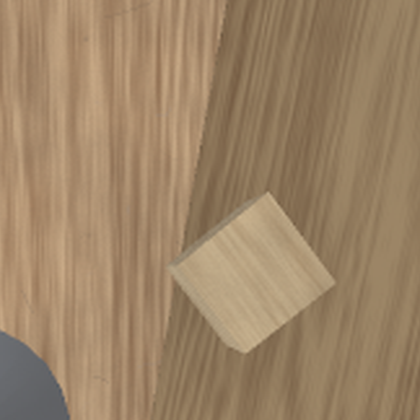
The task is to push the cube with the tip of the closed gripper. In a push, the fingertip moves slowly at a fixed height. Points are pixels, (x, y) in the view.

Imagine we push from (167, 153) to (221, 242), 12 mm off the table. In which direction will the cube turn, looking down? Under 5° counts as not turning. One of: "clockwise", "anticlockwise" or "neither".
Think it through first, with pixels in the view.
In the view, it goes mostly down.
The center of mass is at (245, 274).
The push's line passes through the center of mass.
Pushing down, through the center of mass, slides it with almost no turn.
Answer: neither
